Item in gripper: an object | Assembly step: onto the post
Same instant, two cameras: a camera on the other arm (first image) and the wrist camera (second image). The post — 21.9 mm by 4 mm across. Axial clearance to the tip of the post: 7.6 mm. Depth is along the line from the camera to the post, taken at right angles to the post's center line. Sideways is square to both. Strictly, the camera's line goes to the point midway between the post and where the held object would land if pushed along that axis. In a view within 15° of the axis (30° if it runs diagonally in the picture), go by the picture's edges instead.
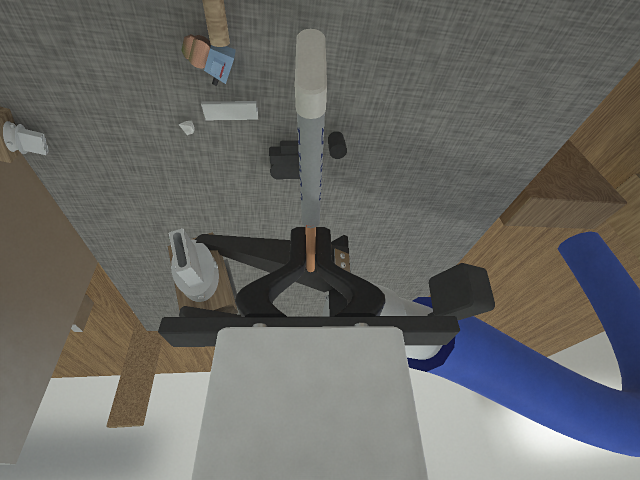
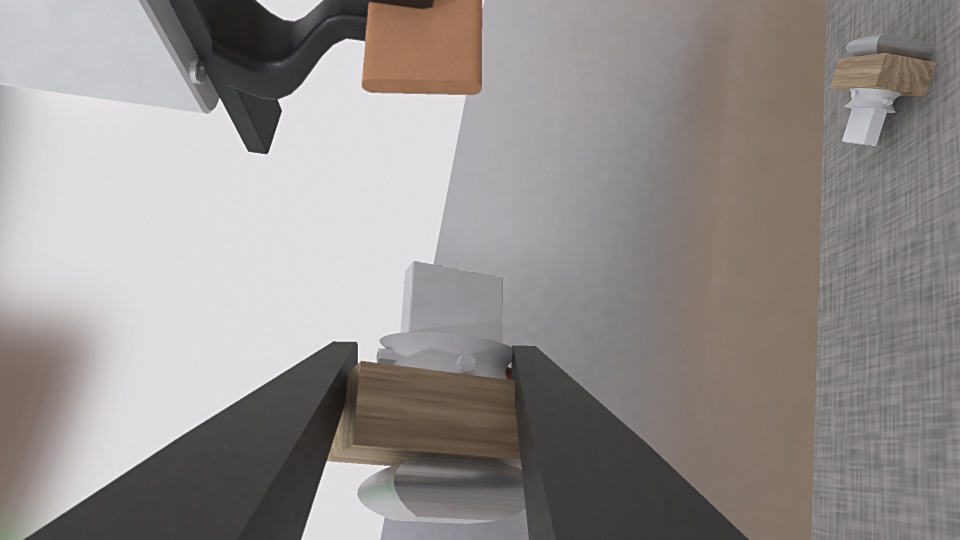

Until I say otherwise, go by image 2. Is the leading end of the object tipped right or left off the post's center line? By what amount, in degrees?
right, 1 deg
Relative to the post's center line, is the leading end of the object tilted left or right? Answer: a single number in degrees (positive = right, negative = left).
1
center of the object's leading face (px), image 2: x=454, y=274
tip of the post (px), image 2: x=421, y=87
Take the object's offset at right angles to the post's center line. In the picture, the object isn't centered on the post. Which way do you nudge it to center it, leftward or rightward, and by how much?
Leftward, 8.4 mm
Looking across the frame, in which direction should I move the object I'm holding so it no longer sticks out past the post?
To the left.
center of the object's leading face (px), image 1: x=179, y=249
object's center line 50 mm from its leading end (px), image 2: x=446, y=463
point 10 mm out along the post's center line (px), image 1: x=310, y=260
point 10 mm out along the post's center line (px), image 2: x=419, y=133
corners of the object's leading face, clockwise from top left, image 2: x=413, y=260, x=503, y=277, x=492, y=287, x=404, y=271
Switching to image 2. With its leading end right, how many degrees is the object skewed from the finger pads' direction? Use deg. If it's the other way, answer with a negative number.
0
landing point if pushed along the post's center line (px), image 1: x=174, y=242
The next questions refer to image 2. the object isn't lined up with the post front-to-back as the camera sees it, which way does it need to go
forward, toward the camera
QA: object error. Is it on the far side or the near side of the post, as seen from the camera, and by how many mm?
Far side, 69.1 mm
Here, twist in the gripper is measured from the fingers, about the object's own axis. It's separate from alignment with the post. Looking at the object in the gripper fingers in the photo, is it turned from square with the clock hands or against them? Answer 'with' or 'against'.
with
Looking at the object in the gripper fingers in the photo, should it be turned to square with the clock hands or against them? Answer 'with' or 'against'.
against
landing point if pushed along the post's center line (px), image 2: x=454, y=248
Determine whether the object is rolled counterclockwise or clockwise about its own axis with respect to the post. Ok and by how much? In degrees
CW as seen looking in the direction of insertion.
clockwise, 21 deg
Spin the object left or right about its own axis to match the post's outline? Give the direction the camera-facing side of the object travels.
left
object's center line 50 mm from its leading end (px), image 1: x=206, y=284
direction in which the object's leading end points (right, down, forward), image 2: [0.02, -0.92, 0.40]
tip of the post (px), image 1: x=310, y=252
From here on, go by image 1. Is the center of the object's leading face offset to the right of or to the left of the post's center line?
left
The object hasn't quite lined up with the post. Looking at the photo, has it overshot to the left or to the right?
It has overshot to the left.
